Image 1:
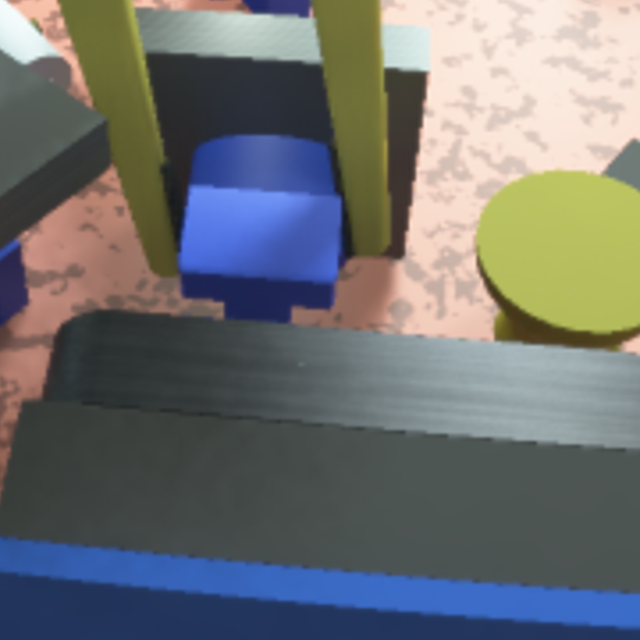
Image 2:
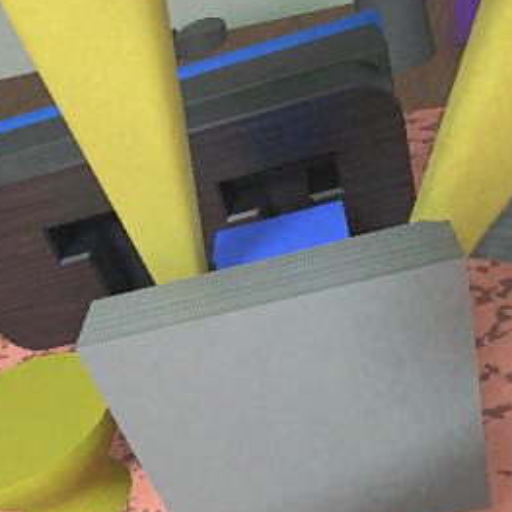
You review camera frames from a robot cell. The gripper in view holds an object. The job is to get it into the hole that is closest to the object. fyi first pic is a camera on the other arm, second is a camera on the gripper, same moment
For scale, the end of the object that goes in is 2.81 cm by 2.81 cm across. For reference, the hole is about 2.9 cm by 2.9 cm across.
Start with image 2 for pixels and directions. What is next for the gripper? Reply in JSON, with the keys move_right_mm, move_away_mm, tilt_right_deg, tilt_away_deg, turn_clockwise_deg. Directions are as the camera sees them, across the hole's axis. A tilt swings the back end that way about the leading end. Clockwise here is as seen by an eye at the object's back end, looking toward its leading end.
{"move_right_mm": -0.3, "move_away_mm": 0.0, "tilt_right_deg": 0, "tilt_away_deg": 0, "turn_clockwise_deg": 0}
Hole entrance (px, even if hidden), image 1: (245,423)
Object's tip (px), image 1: (255,324)
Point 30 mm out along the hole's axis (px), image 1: (261,292)
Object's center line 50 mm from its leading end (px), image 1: (276,134)
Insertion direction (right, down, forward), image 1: [-0.14, 0.78, -0.62]
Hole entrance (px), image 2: (289,223)
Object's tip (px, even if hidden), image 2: (293,268)
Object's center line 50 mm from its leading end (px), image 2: (303,414)
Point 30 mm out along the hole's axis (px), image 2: (293,285)
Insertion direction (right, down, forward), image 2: [0.00, -0.64, 0.77]
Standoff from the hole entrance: 22 mm
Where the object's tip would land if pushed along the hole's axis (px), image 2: (290,223)
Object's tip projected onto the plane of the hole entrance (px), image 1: (243,423)
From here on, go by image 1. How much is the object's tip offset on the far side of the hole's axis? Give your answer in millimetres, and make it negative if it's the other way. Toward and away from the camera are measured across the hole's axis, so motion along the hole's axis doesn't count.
0
